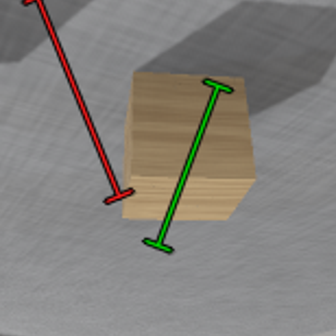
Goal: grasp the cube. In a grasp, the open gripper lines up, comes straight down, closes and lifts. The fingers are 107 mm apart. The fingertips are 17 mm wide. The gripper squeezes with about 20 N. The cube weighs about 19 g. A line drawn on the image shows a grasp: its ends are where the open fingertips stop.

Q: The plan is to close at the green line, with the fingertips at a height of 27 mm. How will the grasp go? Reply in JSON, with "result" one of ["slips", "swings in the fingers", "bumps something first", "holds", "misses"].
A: {"result": "holds"}
